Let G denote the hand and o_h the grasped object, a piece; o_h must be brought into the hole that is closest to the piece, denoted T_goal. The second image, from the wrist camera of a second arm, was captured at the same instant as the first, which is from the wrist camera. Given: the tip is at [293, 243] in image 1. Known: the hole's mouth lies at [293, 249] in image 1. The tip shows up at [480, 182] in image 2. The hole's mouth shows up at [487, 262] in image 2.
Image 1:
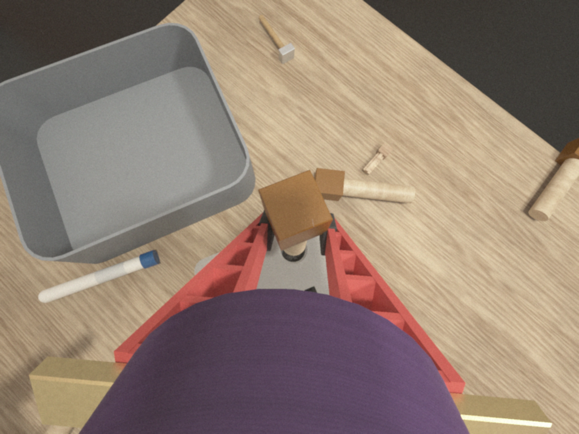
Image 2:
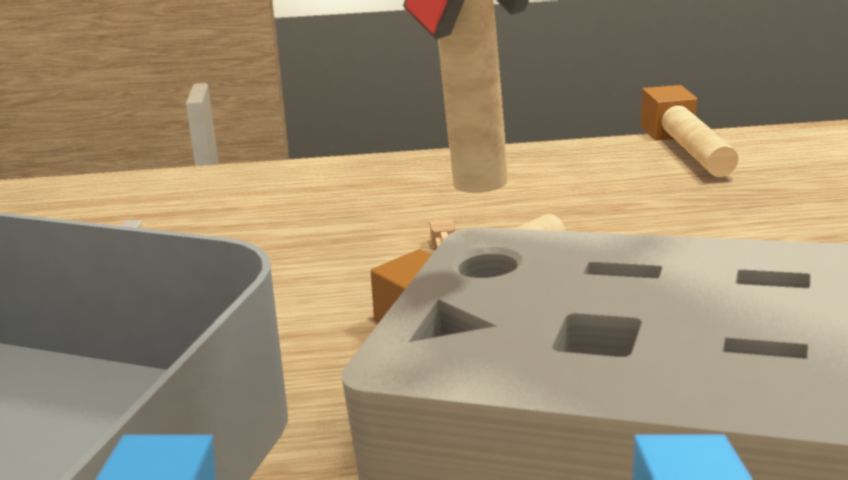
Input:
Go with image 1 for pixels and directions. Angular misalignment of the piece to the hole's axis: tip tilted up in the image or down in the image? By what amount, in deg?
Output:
0 degrees
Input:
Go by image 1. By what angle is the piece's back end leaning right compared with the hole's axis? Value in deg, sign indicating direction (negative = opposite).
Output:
0
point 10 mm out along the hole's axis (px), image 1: [293, 247]
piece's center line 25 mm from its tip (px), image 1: [293, 236]
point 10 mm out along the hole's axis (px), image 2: [484, 233]
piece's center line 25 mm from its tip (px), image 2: [473, 104]
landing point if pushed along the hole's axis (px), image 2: [488, 261]
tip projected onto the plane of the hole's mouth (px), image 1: [293, 249]
